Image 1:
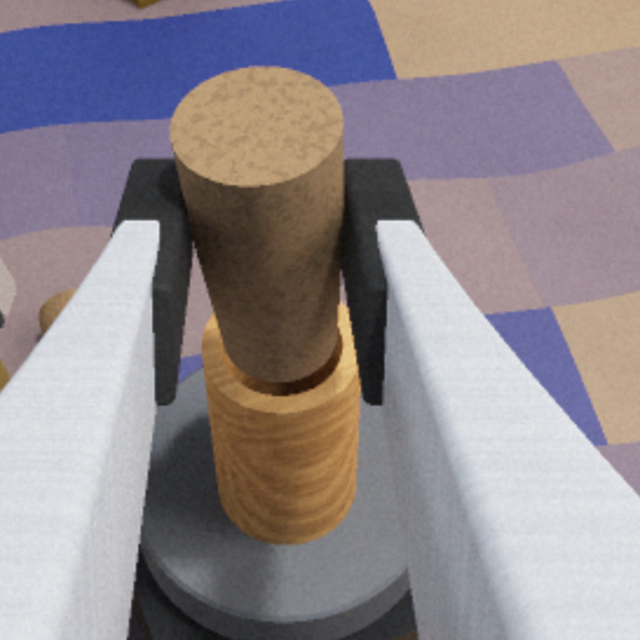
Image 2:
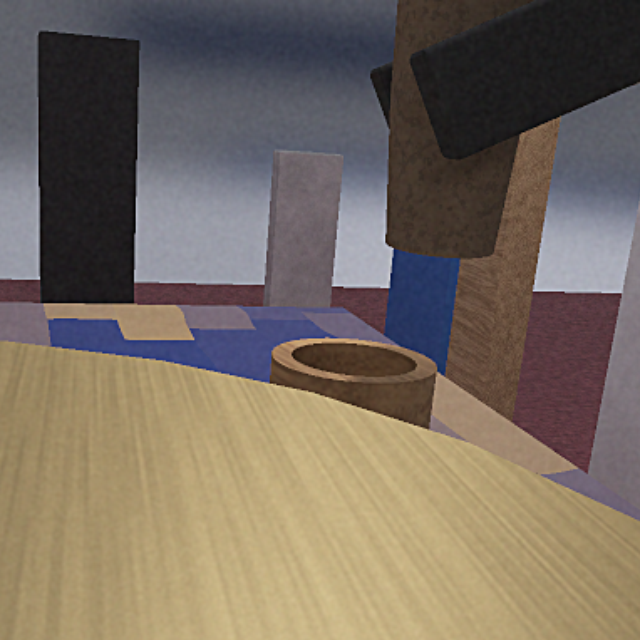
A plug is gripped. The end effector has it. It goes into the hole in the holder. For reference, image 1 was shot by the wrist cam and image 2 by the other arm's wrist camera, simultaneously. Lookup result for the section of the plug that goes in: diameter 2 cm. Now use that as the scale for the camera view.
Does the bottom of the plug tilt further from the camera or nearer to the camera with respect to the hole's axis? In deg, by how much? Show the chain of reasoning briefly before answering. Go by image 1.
If it were straight, the plug would be seen about 36° from end-on
It's seen about 37° from end-on
Its top leans 37 - 36 = 1° further from the camera, so its bottom points nearer to the camera
=> nearer, 1°
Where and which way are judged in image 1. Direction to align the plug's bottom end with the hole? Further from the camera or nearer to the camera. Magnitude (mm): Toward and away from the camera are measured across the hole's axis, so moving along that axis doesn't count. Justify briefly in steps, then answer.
Image 1: bottom at (280, 334), hole at (281, 344)
Image 2: bottom at (439, 247), hole at (354, 358)
Let g be the gap along the axis, d the offset away from image 1's camera, and s the offset to the right in image 1
s ≈ -0.2 mm
In image 1 it looks 1.4 mm out along the axis: 0.58 g + 0.81 d = 1.4
In image 2 it looks 18.8 mm out along the axis: 0.97 g - 0.05 d + 0.25 s = 18.8
Solving: g = 18.8 mm, d = -11.8 mm
=> further, 11.8 mm
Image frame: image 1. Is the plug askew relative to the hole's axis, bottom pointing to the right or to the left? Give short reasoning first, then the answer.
Bottom at (280, 334)
30 mm back along its center line: (264, 196)
If it were straight, that would be at (274, 197)
The difference has a component of 10.3 px to the left
At about 7.71 px/mm, that's 10.3 / 7.71 = 1.3 mm
Its top leans asin(1.3 / 30) = 2° that way, so its bottom points to the right
=> right
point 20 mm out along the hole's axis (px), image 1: (278, 268)
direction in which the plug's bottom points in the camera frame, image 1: [0.08, 0.68, 0.73]
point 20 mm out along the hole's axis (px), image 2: (366, 234)
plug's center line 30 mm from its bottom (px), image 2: (465, 42)
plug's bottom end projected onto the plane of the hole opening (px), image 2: (424, 362)
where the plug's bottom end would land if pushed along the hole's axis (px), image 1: (282, 404)
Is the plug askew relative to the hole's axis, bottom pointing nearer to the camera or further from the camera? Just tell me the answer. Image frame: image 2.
further
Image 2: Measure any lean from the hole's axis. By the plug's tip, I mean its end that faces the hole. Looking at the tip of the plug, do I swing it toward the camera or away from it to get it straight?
Toward
